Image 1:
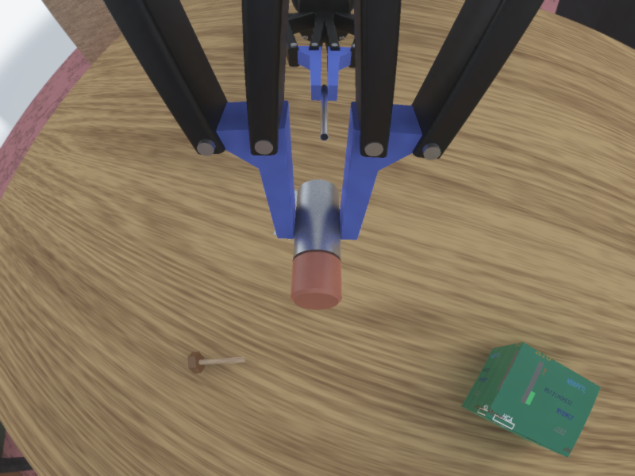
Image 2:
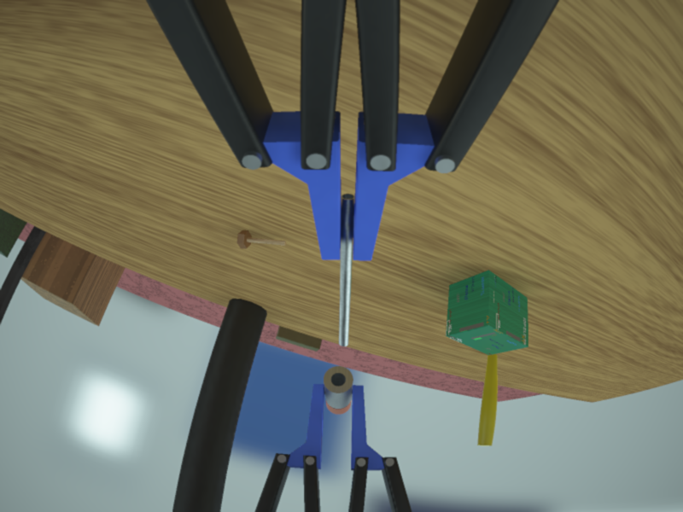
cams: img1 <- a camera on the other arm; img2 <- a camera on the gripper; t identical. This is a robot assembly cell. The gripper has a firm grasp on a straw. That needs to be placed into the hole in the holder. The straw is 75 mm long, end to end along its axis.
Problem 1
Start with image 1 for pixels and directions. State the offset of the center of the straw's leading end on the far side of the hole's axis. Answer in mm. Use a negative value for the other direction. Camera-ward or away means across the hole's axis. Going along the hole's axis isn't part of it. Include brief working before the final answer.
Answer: Image 1: tip at [324, 137], hole at [318, 194]
Image 2: tip at [343, 342], hole at [338, 379]
Let g be the gap along the axis, d the offset away from image 1's camera, and s the offset to the right in image 1
s ≈ 2.5 mm
In image 1 it looks 28.3 mm out along the axis: 0.75 g - 0.66 d + 0.01 s = 28.3
In image 2 it looks 17.1 mm out along the axis: 0.36 g + 0.93 d - 0.05 s = 17.1
Solving: g = 40.3 mm, d = 2.9 mm
Final answer: +2.9
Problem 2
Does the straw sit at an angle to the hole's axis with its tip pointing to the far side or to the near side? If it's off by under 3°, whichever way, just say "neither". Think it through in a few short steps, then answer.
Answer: Tip at [324, 137]
50 mm back along its center line: [324, 100]
If it were straight, that would be at [324, 87]
The difference has a component of 12.2 px to the far side
At about 1.35 px/mm, that's 12.2 / 1.35 = 9.0 mm
Its rear end leans asin(9.0 / 50) = 10° that way, so its tip points to the near side
Final answer: Near side
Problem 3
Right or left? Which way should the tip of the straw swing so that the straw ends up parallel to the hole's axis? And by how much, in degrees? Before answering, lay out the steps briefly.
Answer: Tip at [324, 137]
50 mm back along its center line: [324, 100]
If it were straight, that would be at [324, 87]
The difference has a component of 0.2 px right
At about 1.63 px/mm, that's 0.2 / 1.63 = 0.1 mm
Its rear end leans asin(0.1 / 50) = 0° that way
Final answer: 0°
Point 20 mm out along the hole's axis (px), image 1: [318, 160]
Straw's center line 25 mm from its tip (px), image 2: [344, 305]
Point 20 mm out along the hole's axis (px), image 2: [338, 365]
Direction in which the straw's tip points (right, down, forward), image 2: [-0.01, 0.79, 0.61]
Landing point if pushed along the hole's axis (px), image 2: [343, 374]
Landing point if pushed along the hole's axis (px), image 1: [324, 198]
